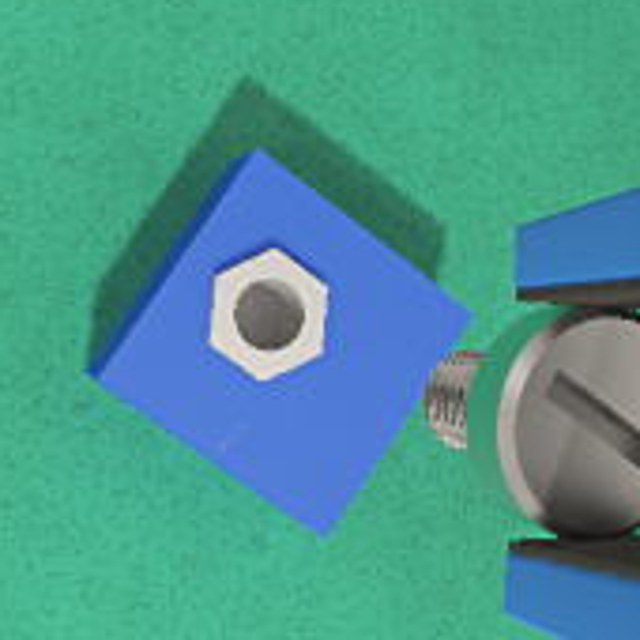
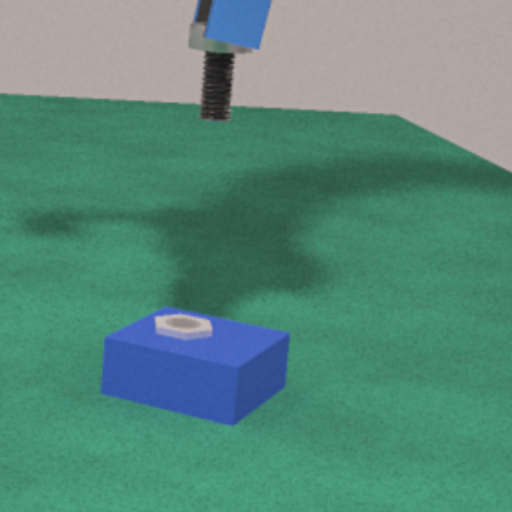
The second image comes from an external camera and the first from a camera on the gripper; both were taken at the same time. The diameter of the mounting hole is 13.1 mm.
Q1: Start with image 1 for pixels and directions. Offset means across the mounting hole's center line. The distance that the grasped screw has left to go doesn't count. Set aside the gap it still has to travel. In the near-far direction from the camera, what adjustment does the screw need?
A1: Move it nearer the camera.

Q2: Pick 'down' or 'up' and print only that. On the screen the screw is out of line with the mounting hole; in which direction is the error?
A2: down
